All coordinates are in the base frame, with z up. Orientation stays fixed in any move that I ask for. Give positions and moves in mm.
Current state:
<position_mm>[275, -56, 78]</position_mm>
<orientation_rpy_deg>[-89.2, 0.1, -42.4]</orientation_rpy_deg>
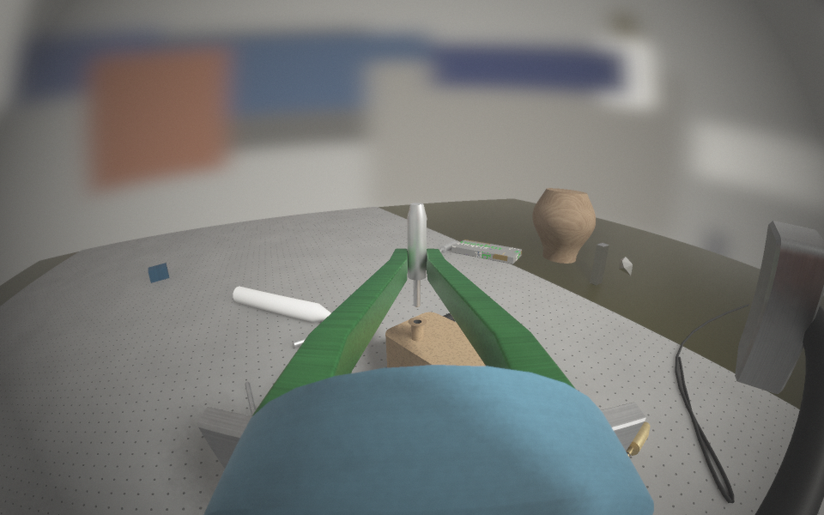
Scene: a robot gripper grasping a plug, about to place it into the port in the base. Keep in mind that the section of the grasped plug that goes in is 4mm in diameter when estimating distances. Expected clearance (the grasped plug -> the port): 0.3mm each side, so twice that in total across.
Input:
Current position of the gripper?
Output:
[275, -56, 78]
